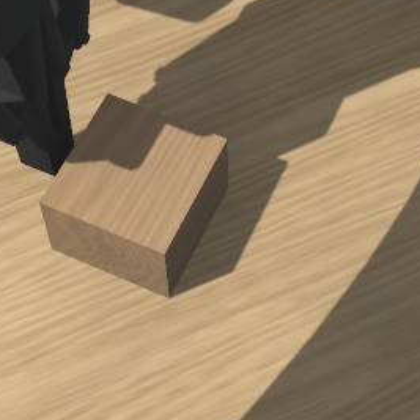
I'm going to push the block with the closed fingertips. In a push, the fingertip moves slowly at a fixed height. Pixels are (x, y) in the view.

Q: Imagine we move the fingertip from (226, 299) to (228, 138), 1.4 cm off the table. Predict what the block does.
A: It slides, and turns counterclockwise by about 20° (seen from above).
